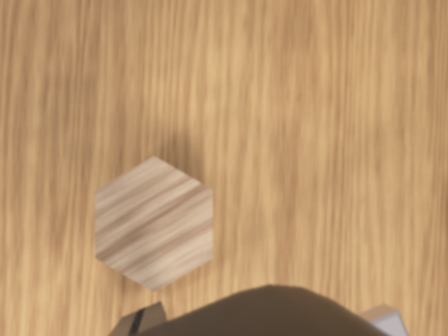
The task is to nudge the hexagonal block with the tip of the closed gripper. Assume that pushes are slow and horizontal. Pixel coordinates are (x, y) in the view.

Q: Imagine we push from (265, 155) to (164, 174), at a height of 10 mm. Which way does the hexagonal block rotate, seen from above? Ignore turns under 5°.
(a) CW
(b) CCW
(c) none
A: b
